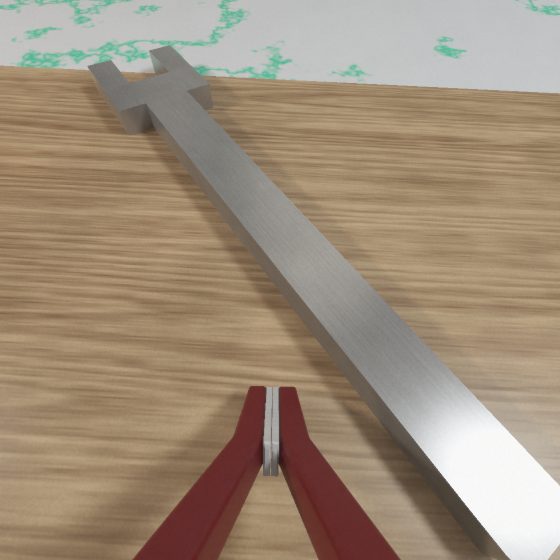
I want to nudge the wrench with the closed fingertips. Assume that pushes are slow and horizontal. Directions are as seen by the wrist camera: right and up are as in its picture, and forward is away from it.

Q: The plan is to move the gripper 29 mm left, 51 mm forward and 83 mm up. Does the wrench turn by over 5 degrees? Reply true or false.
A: false

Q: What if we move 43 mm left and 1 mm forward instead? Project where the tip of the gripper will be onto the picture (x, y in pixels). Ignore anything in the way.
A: (144, 398)

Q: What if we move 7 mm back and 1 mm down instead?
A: (272, 411)
